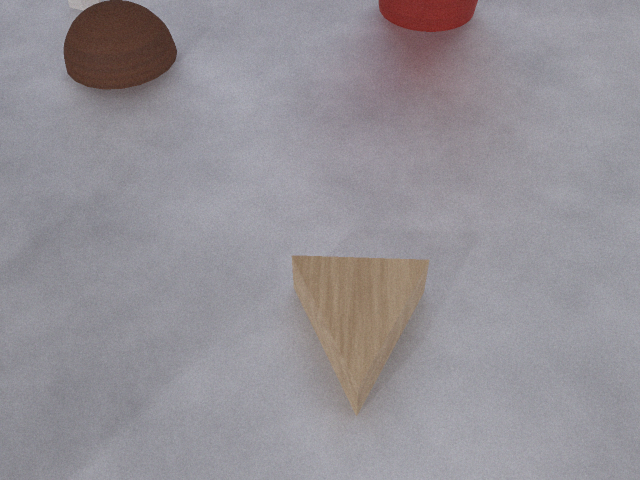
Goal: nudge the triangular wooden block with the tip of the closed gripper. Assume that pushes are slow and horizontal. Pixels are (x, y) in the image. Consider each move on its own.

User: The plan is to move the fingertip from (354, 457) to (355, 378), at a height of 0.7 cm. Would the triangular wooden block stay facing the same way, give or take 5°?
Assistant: Yes.

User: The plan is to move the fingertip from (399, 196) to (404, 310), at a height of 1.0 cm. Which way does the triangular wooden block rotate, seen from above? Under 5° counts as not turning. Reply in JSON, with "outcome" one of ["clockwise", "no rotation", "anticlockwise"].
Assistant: {"outcome": "clockwise"}

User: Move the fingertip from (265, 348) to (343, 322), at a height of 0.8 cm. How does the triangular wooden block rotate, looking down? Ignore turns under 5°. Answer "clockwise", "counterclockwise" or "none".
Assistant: none

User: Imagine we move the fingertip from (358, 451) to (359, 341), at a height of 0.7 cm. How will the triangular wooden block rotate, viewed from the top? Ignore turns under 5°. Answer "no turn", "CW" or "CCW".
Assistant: no turn
